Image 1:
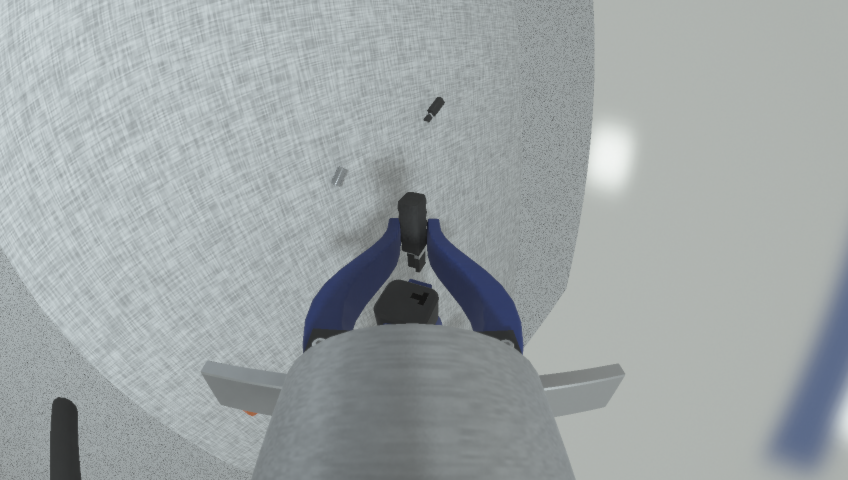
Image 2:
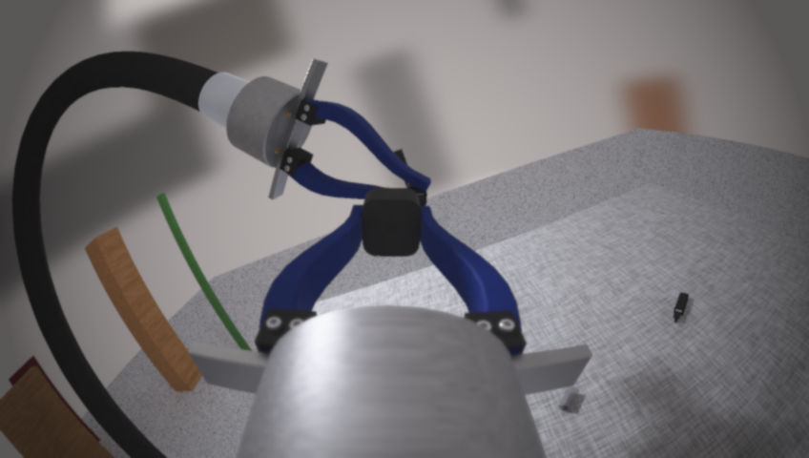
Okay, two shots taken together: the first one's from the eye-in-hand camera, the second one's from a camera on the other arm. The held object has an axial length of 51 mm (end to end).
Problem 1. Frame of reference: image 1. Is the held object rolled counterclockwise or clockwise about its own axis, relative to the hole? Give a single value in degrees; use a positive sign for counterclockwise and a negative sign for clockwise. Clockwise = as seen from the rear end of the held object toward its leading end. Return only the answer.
-2
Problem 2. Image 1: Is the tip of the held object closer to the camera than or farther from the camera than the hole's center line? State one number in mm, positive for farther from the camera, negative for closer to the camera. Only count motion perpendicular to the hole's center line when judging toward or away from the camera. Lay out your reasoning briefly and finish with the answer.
Image 1: leading end at (416, 266), hole at (418, 296)
Image 2: leading end at (417, 206), hole at (400, 204)
Let g be the gap along the axis, d the offset away from image 1's camera, and s the offset to the right in image 1
s ≈ -0.6 mm
In image 1 it looks 20.1 mm out along the axis: 0.63 g + 0.78 d = 20.1
In image 2 it looks -1.5 mm out along the axis: 0.37 g - 0.46 d + 0.81 s = -1.5
Solving: g = 14.6 mm, d = 14.0 mm
=> 14.0
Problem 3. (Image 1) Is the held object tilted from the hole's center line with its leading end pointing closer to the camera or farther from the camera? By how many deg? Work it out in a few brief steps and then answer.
If it were straight, the held object would be seen about 45° from end-on
It's seen about 48° from end-on
Its rear end leans 48 - 45 = 3° farther from the camera, so its leading end points closer to the camera
=> closer, 3 deg
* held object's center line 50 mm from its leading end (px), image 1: (411, 200)
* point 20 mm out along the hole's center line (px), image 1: (417, 276)
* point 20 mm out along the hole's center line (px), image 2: (400, 194)
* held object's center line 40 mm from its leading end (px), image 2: (416, 189)
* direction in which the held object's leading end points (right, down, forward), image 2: [-0.01, 0.41, -0.91]
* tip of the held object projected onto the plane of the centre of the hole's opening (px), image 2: (418, 214)
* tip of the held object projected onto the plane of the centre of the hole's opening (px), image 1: (416, 281)
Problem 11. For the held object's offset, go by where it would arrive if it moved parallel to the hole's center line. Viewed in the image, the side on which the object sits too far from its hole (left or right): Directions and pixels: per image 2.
Right
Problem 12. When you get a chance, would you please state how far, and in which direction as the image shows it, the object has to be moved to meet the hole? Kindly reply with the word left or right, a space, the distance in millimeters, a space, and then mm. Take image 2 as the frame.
left 11.2 mm
